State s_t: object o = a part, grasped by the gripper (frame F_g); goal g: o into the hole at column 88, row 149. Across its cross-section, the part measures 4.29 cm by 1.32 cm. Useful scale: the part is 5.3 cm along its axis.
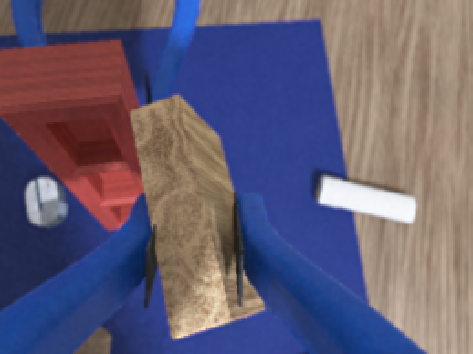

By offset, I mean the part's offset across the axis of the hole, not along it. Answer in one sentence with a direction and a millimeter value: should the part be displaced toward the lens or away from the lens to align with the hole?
It should be displaced 22.3 mm away from the lens.

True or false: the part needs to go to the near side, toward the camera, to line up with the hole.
False

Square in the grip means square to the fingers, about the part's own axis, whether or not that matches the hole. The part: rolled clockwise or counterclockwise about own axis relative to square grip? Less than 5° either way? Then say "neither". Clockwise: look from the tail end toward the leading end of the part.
Counterclockwise

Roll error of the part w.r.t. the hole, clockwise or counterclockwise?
Counterclockwise

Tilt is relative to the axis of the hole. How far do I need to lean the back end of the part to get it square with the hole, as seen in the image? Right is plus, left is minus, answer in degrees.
-7.9°

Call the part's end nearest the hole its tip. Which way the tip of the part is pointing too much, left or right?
It points too much to the left.
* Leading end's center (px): (180, 124)
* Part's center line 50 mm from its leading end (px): (222, 309)
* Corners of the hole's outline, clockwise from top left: (41, 126), (102, 120), (125, 166), (77, 172)
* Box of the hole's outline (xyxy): [41, 120, 125, 172]
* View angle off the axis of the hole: 71.1°
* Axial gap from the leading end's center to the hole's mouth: 2.4 mm
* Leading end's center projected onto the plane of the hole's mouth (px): (179, 117)
